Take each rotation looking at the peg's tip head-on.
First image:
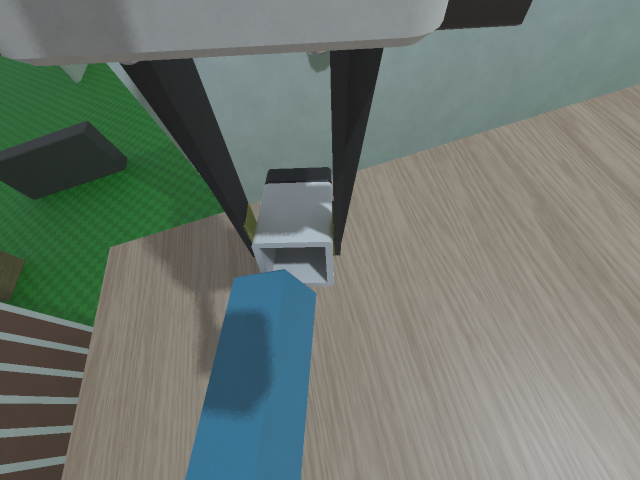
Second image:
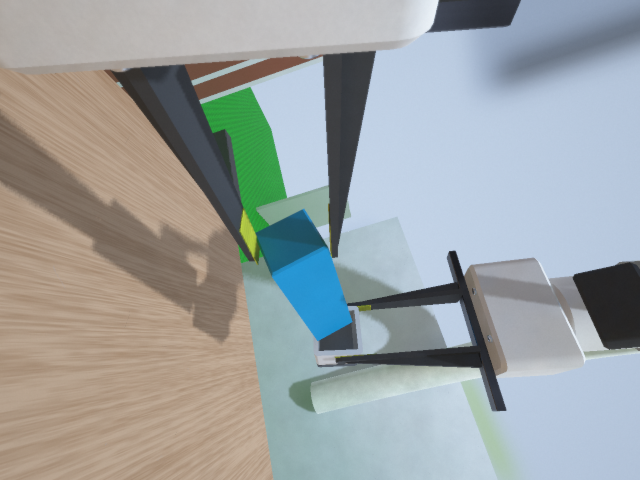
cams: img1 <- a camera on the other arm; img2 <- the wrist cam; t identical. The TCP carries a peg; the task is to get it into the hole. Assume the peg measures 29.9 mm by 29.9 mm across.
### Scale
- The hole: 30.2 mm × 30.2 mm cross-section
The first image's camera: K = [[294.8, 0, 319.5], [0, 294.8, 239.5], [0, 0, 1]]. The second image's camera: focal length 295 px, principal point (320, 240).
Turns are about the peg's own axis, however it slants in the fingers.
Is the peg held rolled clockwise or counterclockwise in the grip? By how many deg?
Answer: Clockwise, 24 deg
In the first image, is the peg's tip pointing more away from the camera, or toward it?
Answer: Away
